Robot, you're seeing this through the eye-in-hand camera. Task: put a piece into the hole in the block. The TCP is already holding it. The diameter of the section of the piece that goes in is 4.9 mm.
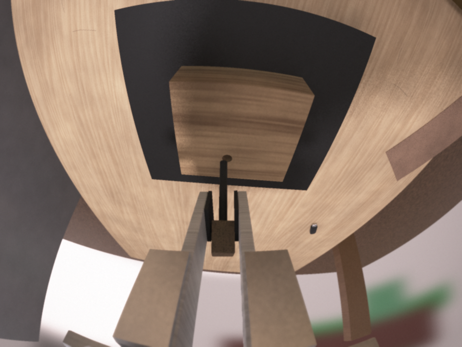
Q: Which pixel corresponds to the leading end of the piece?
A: [223, 162]
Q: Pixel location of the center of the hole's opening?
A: [227, 158]
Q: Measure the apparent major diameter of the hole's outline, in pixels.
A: 10 px
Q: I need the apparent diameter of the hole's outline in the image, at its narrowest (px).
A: 7 px
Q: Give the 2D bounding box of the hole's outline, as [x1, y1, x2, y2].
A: [222, 154, 232, 162]
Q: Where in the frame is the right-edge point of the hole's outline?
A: [232, 158]
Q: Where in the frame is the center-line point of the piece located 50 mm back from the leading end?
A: [222, 237]
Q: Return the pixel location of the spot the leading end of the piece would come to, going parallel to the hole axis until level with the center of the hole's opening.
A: [223, 161]
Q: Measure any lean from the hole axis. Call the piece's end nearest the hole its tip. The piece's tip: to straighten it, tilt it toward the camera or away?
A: Away, by 9°.
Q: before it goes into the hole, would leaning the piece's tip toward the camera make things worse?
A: yes
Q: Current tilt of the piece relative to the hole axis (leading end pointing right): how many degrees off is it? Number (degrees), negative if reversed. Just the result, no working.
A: -3
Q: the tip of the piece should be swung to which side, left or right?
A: right
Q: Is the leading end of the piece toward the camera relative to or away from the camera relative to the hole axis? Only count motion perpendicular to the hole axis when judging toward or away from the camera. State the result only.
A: Away
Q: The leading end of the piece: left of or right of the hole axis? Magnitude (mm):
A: Left, 2.1 mm
